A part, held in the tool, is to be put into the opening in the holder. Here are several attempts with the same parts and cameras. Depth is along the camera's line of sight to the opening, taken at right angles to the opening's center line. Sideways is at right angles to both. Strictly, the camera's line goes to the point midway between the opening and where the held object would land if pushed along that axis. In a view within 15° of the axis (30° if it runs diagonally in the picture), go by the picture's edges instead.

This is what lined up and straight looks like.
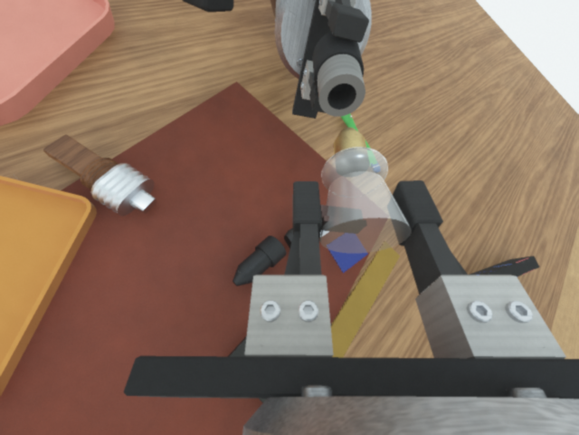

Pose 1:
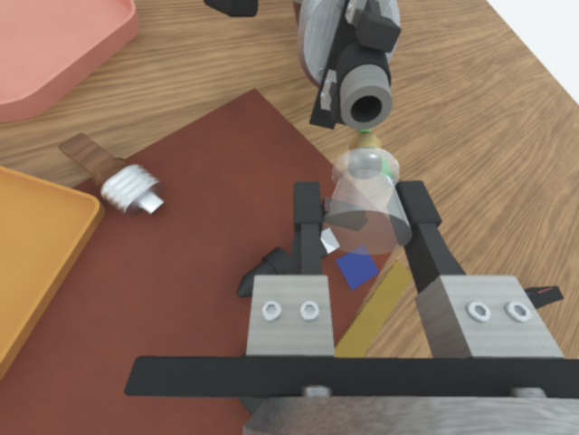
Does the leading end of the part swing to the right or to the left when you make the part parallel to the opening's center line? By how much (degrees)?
Left, 5°
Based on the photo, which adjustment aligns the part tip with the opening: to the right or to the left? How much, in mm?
Right, 1.6 mm
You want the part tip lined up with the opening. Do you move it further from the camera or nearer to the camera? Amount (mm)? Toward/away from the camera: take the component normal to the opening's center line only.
Nearer, 3.8 mm
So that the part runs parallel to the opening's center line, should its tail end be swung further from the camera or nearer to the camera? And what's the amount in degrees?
Further, 4°
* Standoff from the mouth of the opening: 12.0 mm

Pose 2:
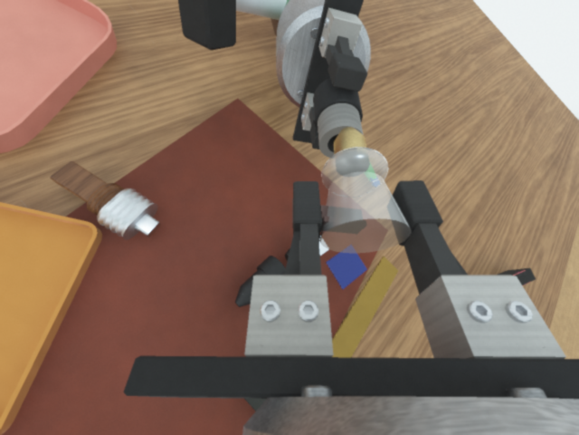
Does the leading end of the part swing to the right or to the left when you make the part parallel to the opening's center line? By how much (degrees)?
0°
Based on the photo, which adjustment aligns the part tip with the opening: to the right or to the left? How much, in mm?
Left, 3.2 mm
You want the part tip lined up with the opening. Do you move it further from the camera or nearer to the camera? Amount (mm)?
Further, 12.8 mm
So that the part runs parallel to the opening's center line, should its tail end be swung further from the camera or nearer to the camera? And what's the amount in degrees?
0°
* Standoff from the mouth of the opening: 7.8 mm

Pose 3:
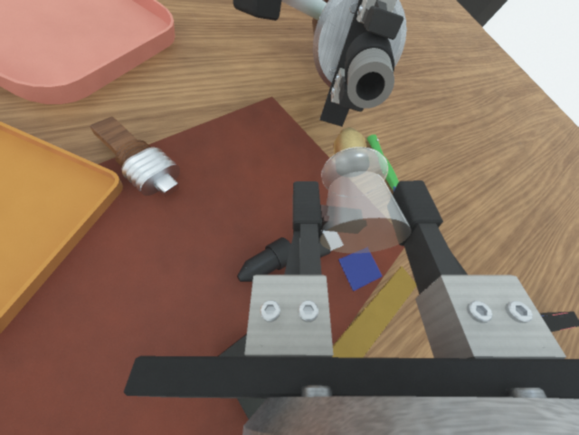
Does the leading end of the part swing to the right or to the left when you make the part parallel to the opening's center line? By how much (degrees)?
Right, 7°
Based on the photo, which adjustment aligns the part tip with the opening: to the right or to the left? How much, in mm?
Right, 9.5 mm
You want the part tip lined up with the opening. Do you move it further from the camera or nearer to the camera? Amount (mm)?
Nearer, 2.3 mm
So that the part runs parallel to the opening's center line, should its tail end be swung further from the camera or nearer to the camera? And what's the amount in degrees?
Nearer, 9°
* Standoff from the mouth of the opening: 30.2 mm

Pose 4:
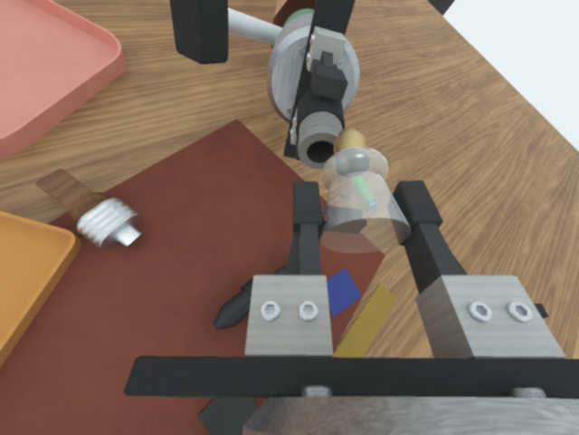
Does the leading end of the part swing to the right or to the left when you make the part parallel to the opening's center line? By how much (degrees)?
Right, 1°
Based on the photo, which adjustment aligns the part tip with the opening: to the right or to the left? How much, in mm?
Left, 11.3 mm
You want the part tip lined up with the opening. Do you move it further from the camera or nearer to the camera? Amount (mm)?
Further, 8.5 mm
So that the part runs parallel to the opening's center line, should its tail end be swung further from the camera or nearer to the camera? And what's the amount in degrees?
Nearer, 6°
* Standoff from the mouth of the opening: 1.5 mm

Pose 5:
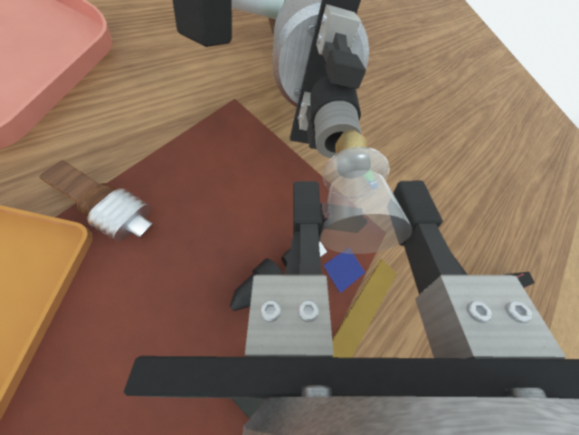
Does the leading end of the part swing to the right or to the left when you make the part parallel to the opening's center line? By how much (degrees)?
Left, 1°
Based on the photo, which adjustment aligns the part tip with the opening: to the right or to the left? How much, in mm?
Left, 4.7 mm
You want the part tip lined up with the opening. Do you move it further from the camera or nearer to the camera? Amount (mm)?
Further, 7.7 mm
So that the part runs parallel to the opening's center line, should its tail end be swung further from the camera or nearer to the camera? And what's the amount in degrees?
Further, 3°
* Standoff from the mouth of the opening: 5.6 mm

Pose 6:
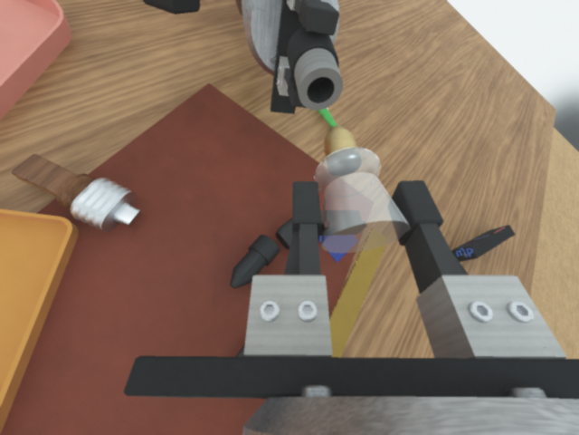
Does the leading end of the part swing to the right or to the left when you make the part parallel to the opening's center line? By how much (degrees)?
Left, 1°
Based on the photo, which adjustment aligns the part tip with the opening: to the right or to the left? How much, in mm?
Left, 1.1 mm
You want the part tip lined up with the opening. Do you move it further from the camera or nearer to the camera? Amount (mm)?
Further, 1.2 mm
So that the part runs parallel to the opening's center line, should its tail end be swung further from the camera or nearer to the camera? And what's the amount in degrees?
Nearer, 2°
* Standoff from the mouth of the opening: 27.8 mm
